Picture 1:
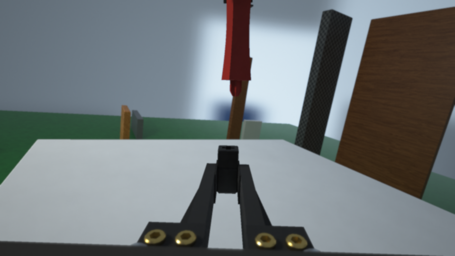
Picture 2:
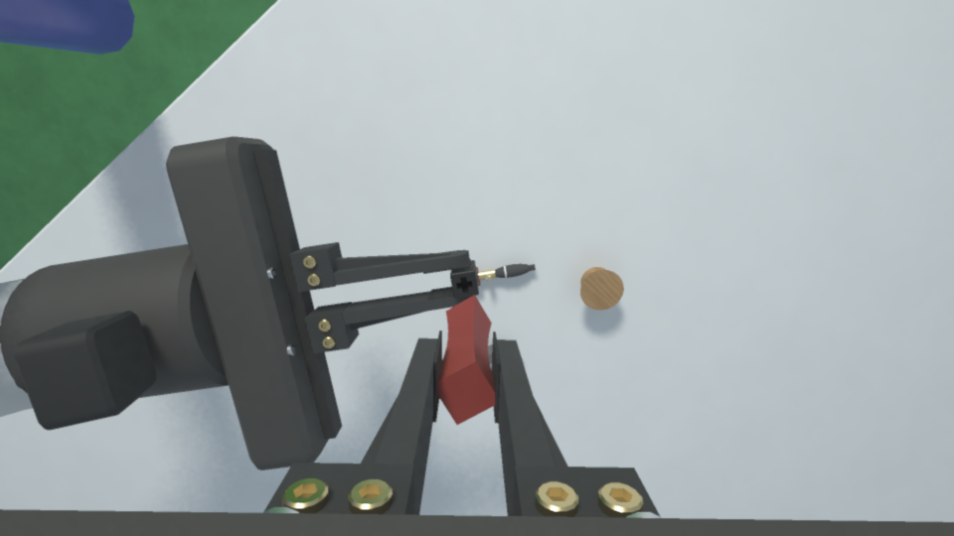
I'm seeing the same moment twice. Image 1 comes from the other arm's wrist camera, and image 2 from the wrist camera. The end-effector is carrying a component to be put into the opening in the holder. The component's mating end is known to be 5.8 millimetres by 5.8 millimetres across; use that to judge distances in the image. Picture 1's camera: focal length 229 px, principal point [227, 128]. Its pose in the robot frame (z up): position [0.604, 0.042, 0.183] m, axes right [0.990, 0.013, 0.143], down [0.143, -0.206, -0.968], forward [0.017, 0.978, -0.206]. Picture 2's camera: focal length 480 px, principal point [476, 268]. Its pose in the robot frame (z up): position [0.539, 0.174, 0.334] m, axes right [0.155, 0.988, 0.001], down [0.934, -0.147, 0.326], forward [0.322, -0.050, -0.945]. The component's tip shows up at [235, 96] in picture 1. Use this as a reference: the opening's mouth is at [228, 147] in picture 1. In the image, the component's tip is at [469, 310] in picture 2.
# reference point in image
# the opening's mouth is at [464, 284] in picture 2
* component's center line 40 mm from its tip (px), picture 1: [238, 12]
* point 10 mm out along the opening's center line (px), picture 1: [228, 129]
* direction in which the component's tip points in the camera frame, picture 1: [-0.03, 0.98, 0.18]
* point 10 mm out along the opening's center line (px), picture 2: [464, 291]
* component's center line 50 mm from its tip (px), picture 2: [467, 367]
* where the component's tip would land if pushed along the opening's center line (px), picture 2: [469, 290]
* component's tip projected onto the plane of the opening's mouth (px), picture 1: [233, 147]

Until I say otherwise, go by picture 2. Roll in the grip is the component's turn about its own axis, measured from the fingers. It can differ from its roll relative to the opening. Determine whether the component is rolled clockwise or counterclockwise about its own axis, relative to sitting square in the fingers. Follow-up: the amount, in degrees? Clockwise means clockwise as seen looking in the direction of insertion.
counterclockwise, 31.1°

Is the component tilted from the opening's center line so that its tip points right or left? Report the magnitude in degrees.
right, 0.3°

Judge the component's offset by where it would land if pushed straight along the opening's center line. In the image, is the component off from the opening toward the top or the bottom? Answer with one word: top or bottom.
bottom

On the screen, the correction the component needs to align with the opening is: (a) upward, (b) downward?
(a) upward

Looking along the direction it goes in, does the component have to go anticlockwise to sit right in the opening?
No

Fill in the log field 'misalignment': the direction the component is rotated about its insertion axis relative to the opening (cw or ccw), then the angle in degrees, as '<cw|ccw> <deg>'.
ccw 20.9

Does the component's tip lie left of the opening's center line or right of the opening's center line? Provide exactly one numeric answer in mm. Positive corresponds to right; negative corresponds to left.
2.0

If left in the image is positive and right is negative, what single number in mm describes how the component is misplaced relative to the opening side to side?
-2.0 mm

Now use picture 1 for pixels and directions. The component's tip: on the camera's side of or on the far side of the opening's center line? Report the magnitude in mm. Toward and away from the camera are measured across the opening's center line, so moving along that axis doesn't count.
far side, 1.6 mm

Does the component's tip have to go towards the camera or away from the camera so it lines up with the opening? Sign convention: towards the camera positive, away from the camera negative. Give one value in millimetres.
1.6
